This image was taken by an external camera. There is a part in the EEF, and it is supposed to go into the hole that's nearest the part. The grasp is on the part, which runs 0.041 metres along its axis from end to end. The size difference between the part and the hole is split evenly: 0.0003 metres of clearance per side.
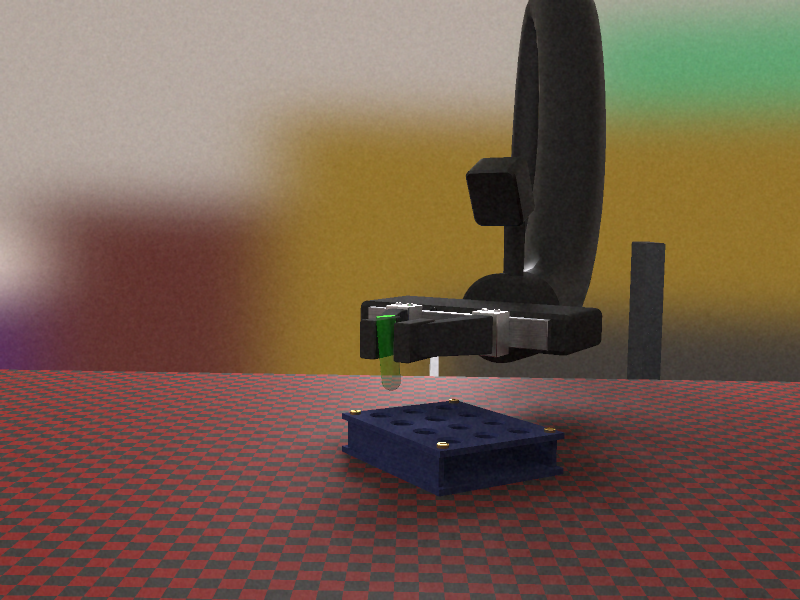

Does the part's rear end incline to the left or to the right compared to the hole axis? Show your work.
Tip at (391, 390)
30 mm back along its center line: (387, 336)
If it were straight, that would be at (392, 336)
The difference has a component of 5.3 px to the left
At about 1.8 px/mm, that's 5.3 / 1.8 = 2.9 mm
Its rear end leans asin(2.9 / 30) = 6° that way, so its tip points to the right
So: Left
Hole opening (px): (381, 415)
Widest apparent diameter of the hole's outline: 20 px
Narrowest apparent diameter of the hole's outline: 4 px
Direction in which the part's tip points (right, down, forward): [0.08, 1.00, 0.05]
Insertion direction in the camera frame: [-0.01, 1.00, 0.09]
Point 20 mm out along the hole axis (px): (382, 379)
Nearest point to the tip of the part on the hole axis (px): (382, 390)
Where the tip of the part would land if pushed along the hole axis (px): (391, 415)
